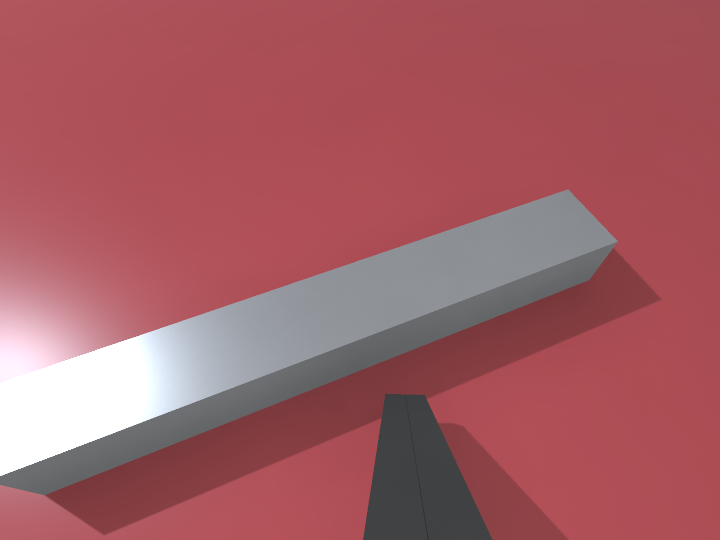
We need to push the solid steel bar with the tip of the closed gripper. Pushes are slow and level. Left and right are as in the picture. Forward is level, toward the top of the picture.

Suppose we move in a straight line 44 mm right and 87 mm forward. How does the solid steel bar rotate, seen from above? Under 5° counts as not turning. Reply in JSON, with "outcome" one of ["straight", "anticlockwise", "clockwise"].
{"outcome": "anticlockwise"}
